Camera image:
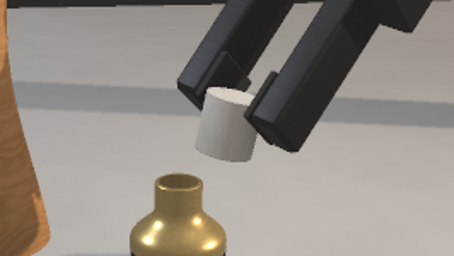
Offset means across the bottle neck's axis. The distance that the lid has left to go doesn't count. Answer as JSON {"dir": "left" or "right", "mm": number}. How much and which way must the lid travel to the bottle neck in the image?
{"dir": "left", "mm": 15}
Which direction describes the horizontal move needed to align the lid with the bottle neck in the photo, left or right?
Left
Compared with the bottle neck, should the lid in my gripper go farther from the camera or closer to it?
It should go closer to the camera.
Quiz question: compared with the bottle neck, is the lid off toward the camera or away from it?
Away from it
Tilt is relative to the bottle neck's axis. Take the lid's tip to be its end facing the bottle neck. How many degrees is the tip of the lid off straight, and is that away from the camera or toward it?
2.7°, toward the camera
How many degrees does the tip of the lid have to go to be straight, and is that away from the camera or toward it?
2.7°, away from the camera
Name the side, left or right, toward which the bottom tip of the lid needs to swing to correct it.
right
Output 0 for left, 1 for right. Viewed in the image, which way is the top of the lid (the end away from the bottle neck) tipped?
1
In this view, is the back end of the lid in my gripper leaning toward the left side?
No
